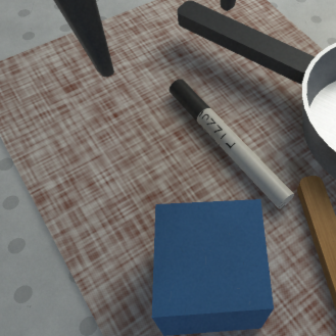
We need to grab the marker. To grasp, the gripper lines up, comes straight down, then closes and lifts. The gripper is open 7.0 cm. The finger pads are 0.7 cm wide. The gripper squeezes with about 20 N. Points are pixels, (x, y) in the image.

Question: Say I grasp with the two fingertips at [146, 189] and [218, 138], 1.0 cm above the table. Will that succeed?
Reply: No.
